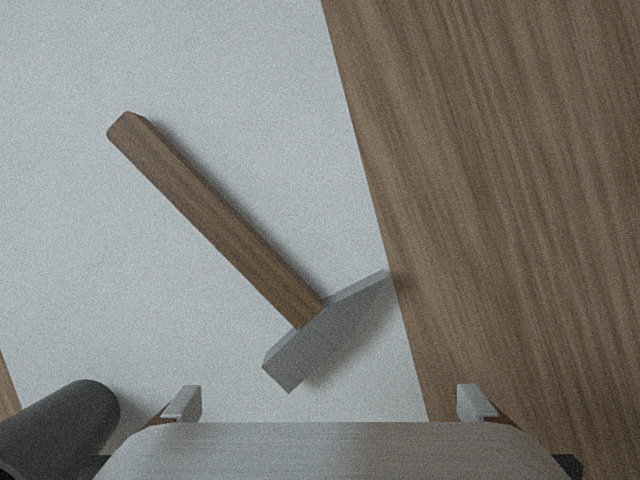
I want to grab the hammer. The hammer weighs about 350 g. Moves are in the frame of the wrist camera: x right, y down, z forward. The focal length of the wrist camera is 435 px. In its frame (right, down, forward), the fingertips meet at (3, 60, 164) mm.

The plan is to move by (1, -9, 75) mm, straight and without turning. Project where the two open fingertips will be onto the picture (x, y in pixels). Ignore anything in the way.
(241, 333) and (415, 332)

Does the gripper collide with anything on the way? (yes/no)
no

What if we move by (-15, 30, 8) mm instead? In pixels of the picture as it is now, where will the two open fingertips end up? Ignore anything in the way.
(169, 468) and (411, 467)

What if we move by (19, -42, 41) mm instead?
(266, 280) and (470, 278)

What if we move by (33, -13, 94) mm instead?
(299, 319) and (461, 318)

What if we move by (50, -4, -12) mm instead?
(336, 400) and (612, 399)

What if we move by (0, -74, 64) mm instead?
(235, 215) and (418, 213)

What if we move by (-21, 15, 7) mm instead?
(153, 430) and (397, 430)

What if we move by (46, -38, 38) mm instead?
(323, 288) and (530, 286)
